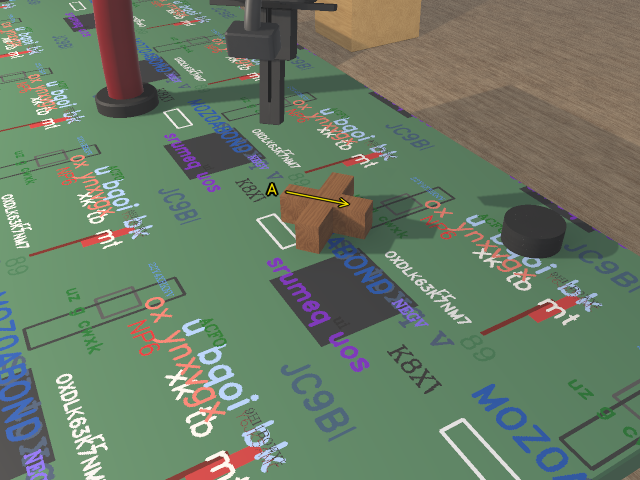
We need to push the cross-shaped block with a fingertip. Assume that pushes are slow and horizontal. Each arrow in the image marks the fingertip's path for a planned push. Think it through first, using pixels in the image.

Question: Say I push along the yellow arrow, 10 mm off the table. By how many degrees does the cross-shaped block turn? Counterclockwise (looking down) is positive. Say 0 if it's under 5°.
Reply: Center of mass: (326, 211)
Path: (286, 191) to (347, 204)
Looking along the push, its line passes 30 mm left of the center of mass.
Pushing on the left turns it clockwise.
Answer: -33
